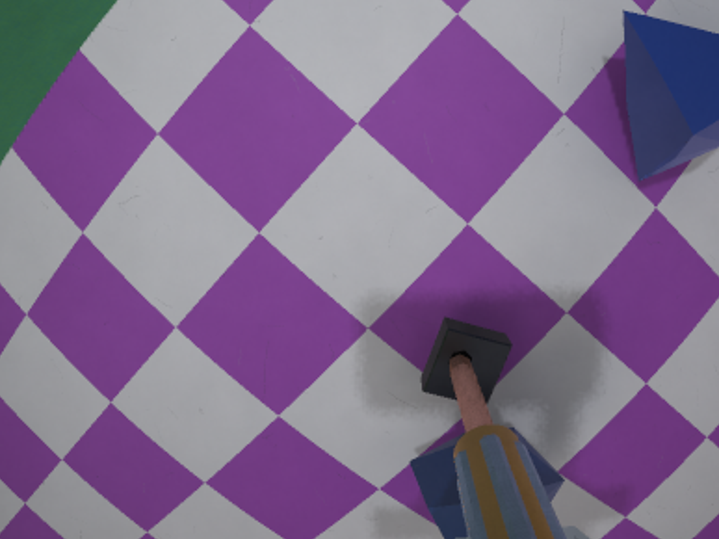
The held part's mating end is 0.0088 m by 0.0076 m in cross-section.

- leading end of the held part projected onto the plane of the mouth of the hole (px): (459, 363)
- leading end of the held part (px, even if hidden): (459, 363)
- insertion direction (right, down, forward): [0.00, 0.00, 1.00]
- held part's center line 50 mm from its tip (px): (479, 428)
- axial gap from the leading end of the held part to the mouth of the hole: 0.2 mm
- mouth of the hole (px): (460, 360)
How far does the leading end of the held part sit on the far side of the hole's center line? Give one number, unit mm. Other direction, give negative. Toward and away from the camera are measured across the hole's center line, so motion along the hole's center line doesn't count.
0.9
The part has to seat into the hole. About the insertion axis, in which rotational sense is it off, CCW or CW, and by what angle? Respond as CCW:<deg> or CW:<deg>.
CCW:18
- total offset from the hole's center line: 1.2 mm
